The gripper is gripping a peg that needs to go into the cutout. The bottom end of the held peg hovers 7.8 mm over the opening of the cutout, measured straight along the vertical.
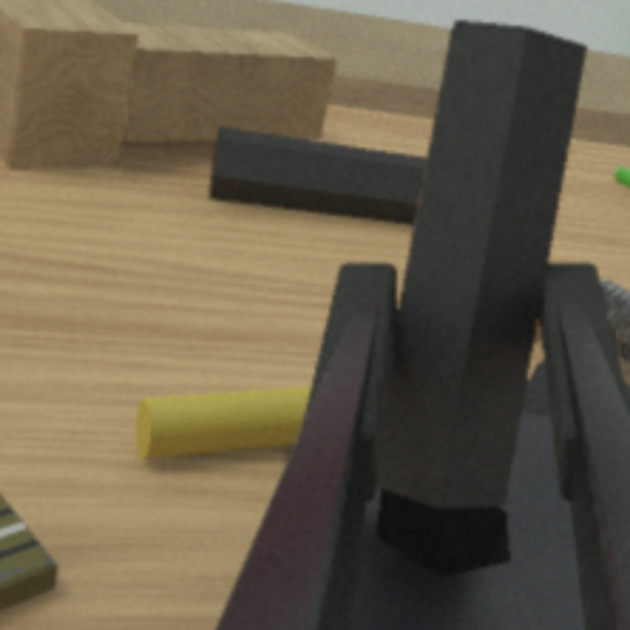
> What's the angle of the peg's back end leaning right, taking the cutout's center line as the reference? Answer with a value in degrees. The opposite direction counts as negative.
-4
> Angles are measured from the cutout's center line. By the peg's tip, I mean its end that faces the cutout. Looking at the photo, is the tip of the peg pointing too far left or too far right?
It's pointing too far right.
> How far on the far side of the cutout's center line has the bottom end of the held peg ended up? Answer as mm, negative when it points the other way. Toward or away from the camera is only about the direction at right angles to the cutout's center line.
-2
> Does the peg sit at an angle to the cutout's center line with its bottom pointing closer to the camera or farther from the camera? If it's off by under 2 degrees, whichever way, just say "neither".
closer
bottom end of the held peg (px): (434, 483)
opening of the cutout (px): (443, 523)
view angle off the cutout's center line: 54 degrees
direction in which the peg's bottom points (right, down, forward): [-0.18, 0.98, -0.08]
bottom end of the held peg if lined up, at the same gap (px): (455, 480)
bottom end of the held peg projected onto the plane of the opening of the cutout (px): (423, 527)
